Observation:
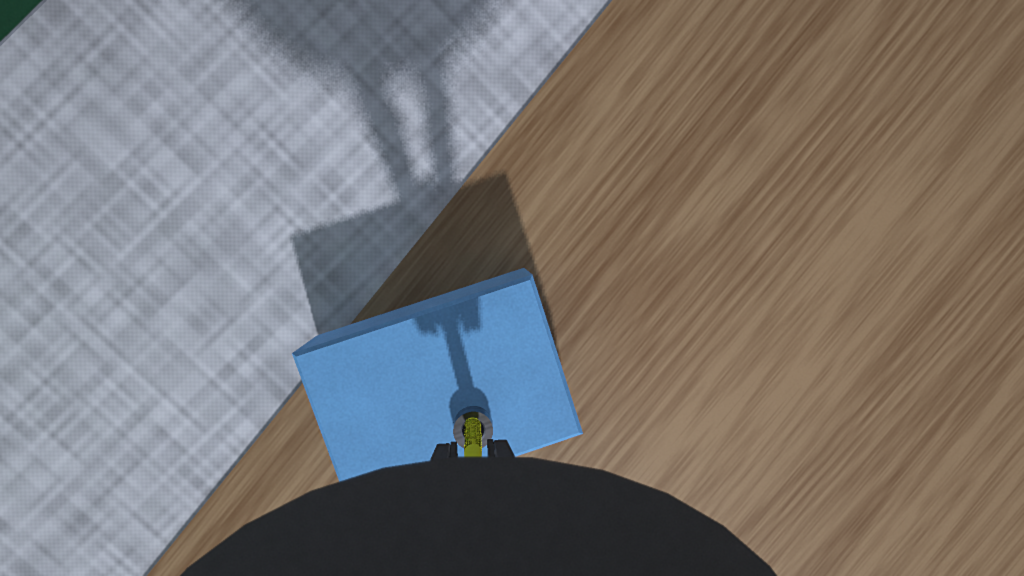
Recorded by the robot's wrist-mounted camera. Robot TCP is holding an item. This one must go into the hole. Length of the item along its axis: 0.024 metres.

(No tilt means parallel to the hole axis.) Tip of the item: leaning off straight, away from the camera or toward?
Toward
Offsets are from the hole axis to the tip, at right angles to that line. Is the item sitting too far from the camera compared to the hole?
No
